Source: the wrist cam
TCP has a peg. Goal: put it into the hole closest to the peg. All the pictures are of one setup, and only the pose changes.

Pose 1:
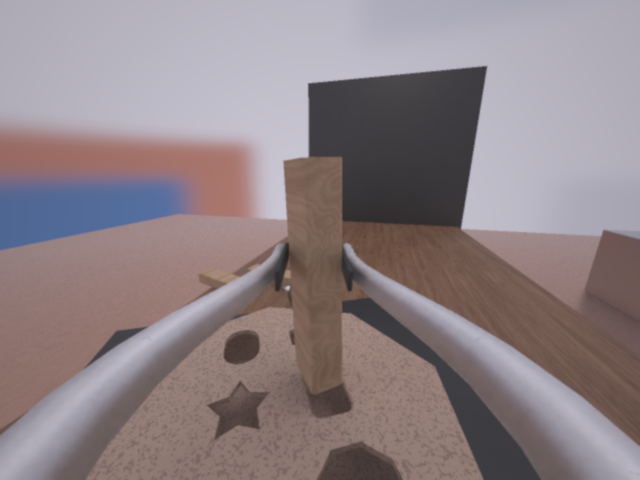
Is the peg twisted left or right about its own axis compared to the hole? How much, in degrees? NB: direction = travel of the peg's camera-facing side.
9.1° right
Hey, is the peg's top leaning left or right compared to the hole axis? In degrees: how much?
1.9° left
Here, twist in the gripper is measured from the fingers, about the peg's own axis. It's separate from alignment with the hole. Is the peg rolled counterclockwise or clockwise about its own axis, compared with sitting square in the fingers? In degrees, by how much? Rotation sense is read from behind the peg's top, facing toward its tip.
23.0° counterclockwise
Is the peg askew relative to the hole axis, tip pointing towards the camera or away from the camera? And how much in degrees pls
0.6° away
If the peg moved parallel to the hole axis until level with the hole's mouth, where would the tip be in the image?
(317, 387)
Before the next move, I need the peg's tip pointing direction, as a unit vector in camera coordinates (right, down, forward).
[0.03, 0.96, 0.27]

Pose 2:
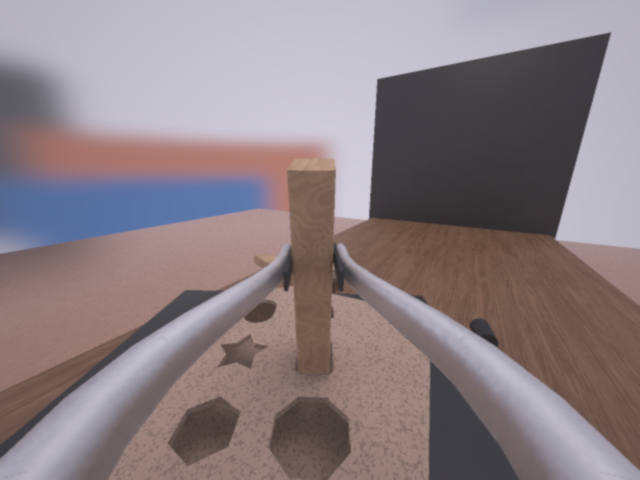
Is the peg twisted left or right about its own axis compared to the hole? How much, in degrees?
0.3° left
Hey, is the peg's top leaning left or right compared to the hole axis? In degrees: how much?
0.3° left
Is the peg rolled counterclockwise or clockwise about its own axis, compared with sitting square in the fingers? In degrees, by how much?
3.1° clockwise
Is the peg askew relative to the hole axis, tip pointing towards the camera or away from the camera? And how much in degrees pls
11.3° away
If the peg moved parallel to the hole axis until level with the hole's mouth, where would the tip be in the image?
(314, 360)
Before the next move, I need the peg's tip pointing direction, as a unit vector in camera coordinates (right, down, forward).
[0.01, 0.90, 0.45]

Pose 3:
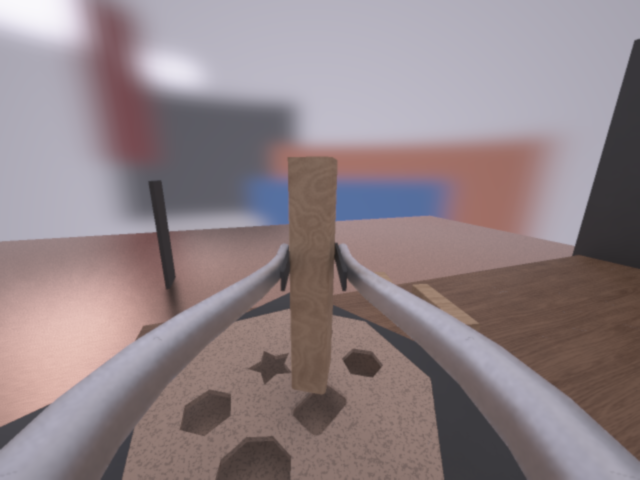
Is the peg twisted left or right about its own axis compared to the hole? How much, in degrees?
31.6° right
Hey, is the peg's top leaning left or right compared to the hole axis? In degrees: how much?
0.3° right
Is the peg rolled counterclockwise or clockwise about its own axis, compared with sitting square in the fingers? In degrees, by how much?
10.6° clockwise
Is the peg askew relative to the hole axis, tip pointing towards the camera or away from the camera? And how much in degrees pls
0.2° away
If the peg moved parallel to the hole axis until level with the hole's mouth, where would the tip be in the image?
(312, 415)
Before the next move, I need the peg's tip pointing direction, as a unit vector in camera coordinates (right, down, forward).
[-0.01, 0.97, 0.26]

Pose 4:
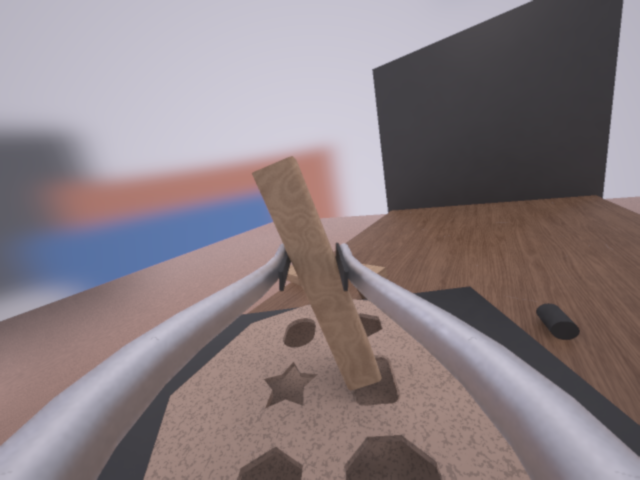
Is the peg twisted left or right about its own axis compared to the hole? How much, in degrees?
4.5° right
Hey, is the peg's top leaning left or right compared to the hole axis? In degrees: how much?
11.5° left
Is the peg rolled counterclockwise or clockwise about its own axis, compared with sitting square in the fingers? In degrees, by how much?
0.2° clockwise
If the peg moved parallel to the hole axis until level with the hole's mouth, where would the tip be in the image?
(362, 378)
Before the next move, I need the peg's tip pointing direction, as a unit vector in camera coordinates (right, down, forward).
[0.37, 0.90, 0.22]

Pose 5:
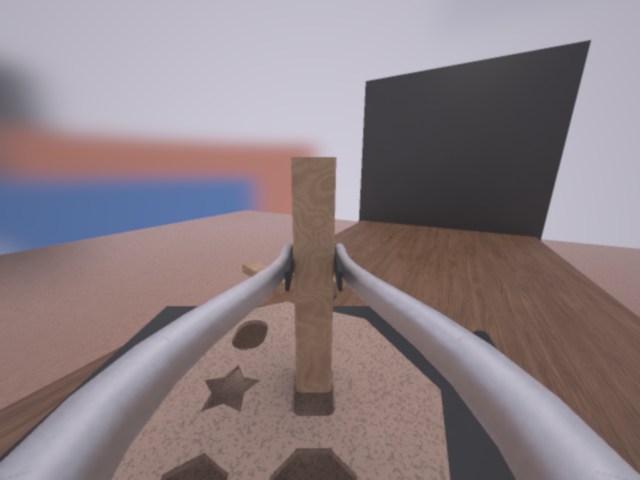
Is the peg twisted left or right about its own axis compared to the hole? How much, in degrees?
0.0°
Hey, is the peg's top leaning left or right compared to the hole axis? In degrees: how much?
0.0°
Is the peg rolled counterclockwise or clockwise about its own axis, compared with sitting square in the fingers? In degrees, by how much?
0.0°
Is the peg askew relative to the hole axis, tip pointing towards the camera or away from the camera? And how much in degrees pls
0.0°
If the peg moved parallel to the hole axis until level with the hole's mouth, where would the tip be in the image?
(313, 388)
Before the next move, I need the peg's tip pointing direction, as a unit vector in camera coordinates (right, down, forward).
[0.00, 0.97, 0.26]

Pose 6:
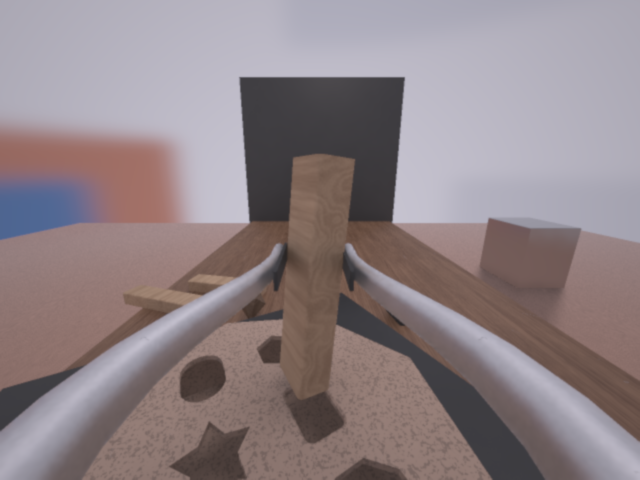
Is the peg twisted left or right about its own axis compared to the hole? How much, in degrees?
0.6° left
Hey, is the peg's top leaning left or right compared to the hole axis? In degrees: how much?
4.9° right
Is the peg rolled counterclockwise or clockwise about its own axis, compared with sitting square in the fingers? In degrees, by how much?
28.7° counterclockwise
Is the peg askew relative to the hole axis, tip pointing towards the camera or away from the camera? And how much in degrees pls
3.2° towards
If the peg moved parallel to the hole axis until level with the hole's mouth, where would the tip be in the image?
(303, 391)
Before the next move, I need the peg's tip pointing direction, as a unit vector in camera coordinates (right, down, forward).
[-0.08, 0.98, 0.20]

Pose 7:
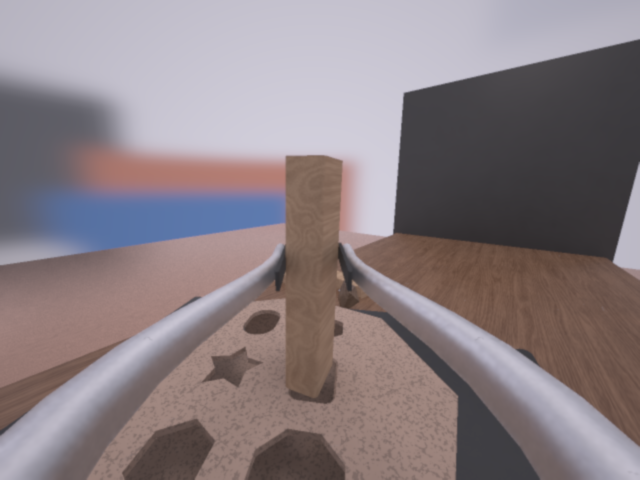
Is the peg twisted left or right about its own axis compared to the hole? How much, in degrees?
13.3° left
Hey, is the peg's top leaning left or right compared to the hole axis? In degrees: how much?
1.0° right
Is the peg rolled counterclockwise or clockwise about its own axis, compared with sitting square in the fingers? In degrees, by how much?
22.1° clockwise
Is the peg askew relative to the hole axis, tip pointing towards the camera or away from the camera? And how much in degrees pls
1.7° away
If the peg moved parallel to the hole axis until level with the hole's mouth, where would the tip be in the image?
(310, 374)
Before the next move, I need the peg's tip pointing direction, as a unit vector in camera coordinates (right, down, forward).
[-0.03, 0.97, 0.23]

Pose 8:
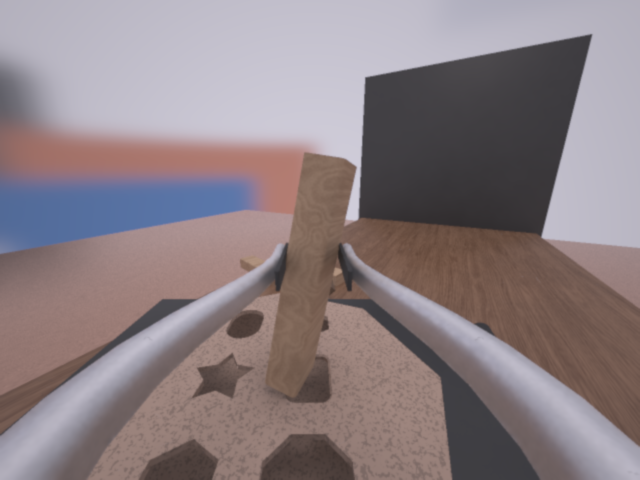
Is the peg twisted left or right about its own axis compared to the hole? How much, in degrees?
21.4° left
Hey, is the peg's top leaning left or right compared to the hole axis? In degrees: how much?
10.9° right
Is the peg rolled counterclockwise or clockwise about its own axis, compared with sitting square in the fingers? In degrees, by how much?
21.2° clockwise
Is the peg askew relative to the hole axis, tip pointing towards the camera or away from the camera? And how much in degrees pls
1.7° towards
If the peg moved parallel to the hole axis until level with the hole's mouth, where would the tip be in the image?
(290, 377)
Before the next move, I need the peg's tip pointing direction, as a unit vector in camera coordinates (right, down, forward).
[-0.19, 0.96, 0.21]
